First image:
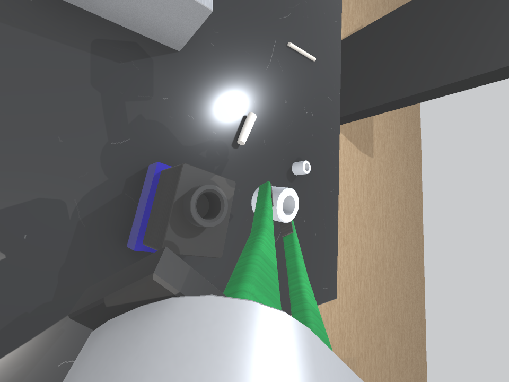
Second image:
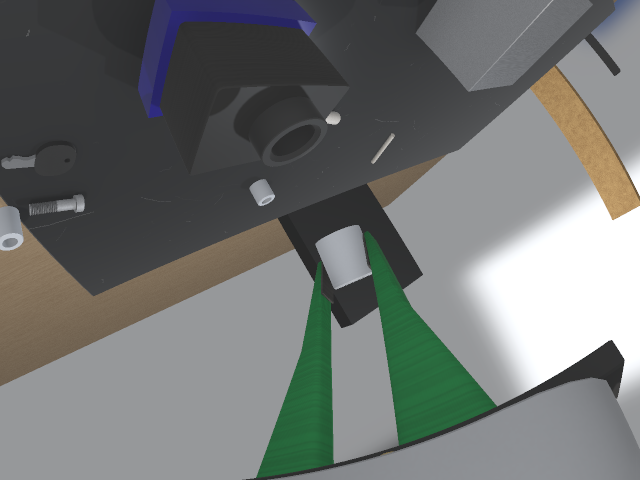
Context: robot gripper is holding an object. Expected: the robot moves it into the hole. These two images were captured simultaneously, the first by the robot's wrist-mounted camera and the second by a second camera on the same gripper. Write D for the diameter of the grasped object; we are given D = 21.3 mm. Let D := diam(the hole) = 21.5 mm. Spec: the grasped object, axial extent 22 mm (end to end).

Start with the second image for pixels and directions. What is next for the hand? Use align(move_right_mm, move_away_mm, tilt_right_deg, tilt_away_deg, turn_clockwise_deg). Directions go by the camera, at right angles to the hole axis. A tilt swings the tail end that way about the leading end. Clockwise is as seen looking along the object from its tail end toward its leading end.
align(5.6, -14.9, 7, 2, 0)
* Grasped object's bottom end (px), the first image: (263,201)
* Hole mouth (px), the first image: (210,205)
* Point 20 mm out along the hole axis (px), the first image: (225,205)
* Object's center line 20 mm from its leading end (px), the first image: (286,205)
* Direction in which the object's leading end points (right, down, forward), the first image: [-0.69, -0.08, 0.72]
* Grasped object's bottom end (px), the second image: (337,235)
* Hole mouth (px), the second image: (295,143)
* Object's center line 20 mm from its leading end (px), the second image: (355,276)
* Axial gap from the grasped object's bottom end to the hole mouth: 41.4 mm
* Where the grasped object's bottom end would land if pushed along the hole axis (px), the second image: (292,161)
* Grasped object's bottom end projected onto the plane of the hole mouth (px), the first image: (227,202)
